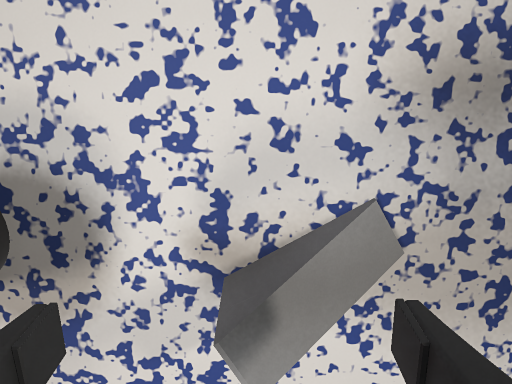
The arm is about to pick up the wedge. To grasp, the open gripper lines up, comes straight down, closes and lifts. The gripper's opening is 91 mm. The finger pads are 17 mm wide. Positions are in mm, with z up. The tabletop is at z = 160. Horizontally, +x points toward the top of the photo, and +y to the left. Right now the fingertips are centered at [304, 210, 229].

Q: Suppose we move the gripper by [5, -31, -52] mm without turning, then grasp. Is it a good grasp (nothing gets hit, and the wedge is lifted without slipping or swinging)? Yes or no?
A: No

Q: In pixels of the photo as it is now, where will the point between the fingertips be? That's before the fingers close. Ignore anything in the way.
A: [315, 235]

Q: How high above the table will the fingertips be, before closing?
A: 16 mm

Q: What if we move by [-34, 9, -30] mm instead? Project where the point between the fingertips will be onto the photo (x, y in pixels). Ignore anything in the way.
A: [209, 357]

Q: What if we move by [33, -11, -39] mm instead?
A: [265, 175]
